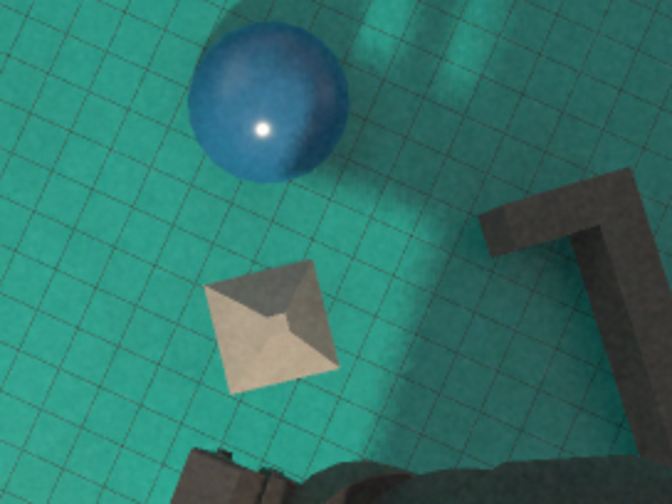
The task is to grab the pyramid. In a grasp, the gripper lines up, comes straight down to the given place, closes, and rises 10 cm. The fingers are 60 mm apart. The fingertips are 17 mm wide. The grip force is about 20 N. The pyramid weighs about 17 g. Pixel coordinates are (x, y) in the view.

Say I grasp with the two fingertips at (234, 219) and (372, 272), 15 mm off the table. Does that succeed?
No
